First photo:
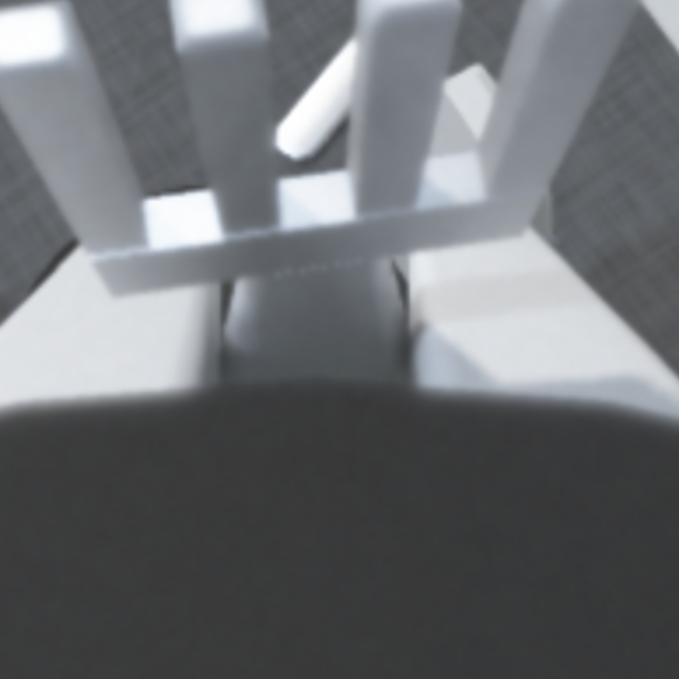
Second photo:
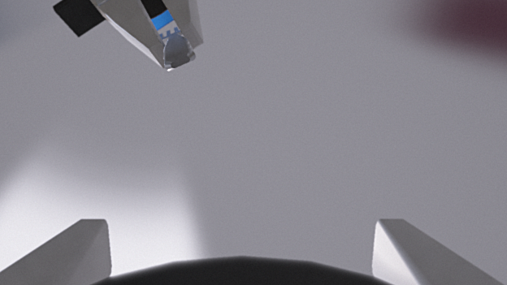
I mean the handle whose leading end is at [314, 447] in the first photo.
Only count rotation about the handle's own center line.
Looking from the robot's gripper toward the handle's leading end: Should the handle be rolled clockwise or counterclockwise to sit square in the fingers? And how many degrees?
9 degrees clockwise
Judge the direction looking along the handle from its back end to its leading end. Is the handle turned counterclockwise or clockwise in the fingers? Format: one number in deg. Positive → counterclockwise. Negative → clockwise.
9
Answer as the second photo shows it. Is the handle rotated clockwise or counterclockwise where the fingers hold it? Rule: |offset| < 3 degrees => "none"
Clockwise
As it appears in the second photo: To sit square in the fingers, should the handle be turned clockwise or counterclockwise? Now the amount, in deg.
9 degrees counterclockwise
